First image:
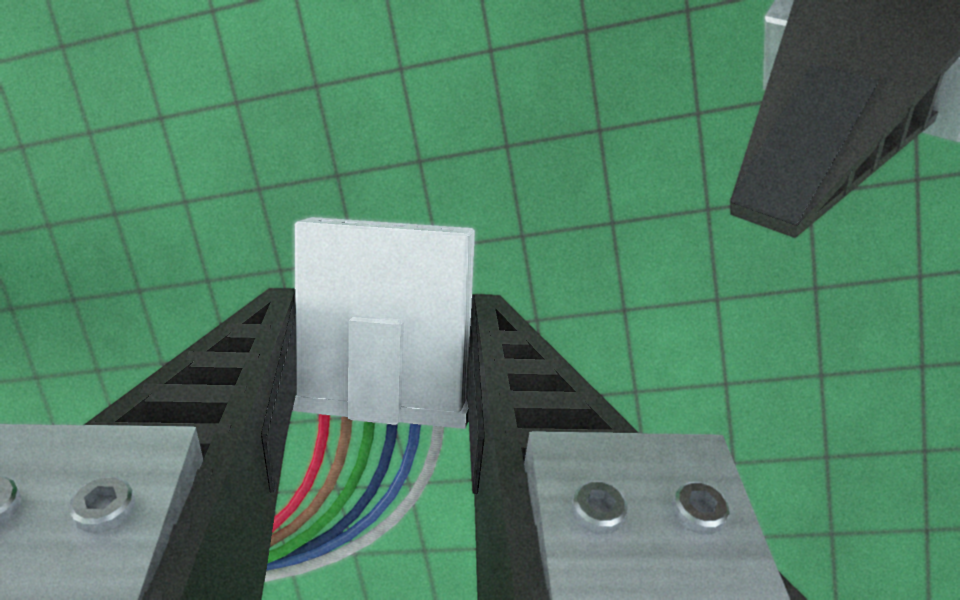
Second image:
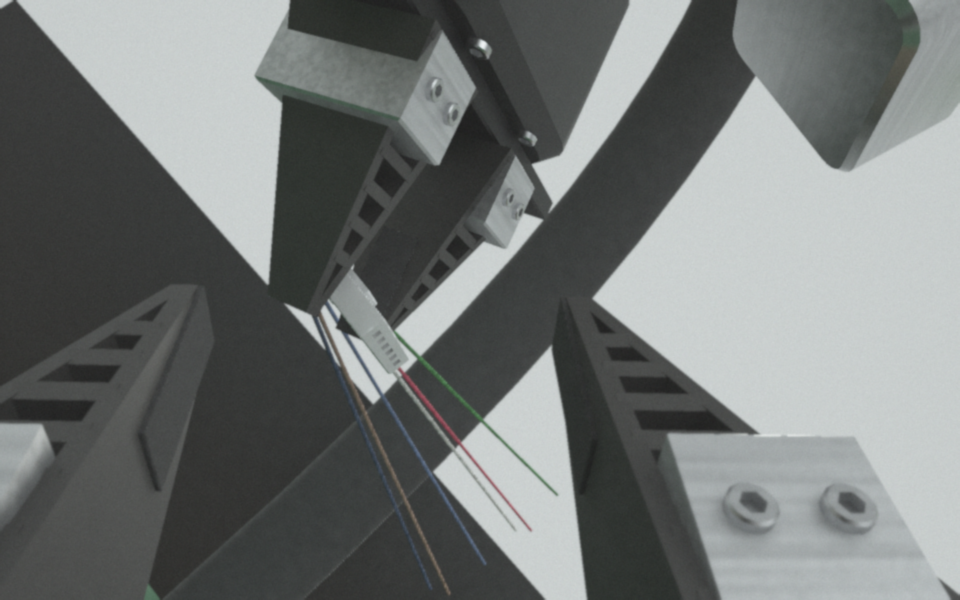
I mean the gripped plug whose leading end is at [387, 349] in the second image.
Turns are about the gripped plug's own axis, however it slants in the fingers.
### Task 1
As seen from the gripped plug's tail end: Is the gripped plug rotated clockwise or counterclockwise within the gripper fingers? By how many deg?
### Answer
counterclockwise, 12.7°
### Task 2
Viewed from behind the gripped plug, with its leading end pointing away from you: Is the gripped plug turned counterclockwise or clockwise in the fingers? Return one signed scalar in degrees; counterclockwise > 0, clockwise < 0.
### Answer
12.7
